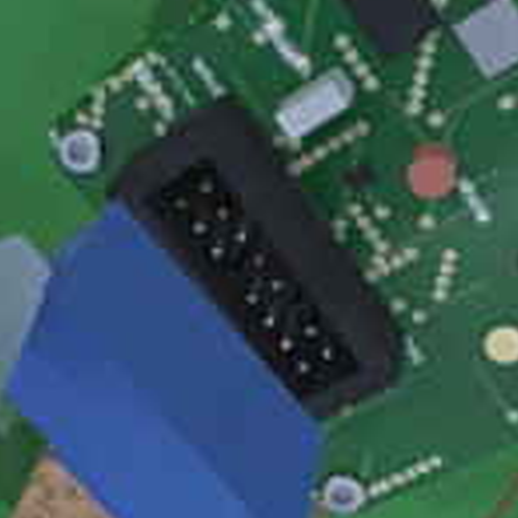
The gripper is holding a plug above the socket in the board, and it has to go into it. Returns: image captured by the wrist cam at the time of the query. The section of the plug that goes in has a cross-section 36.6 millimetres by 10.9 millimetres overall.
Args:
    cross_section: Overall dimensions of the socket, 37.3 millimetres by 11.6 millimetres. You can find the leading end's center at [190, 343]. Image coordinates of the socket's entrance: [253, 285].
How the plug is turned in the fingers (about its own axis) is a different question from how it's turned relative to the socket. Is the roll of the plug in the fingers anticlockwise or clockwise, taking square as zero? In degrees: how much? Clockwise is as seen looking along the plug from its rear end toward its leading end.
5.3° anticlockwise
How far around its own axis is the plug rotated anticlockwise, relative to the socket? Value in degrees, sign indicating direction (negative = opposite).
5.4
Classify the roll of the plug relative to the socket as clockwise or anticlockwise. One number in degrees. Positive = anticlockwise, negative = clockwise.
5.4
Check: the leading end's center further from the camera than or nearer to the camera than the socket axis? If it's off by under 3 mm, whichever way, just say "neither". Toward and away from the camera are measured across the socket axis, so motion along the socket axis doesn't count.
nearer
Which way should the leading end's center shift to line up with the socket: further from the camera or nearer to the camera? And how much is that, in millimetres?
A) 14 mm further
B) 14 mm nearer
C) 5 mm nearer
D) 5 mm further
D
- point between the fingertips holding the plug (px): [142, 428]
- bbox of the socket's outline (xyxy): [140, 155, 364, 404]
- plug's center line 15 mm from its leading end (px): [161, 406]
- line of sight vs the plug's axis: 29.6°
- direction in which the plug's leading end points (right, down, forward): [0.21, -0.40, 0.89]
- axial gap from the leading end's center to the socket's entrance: 28 mm
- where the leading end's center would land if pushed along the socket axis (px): [235, 245]
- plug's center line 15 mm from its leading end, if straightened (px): [159, 410]
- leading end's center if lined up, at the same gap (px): [212, 388]
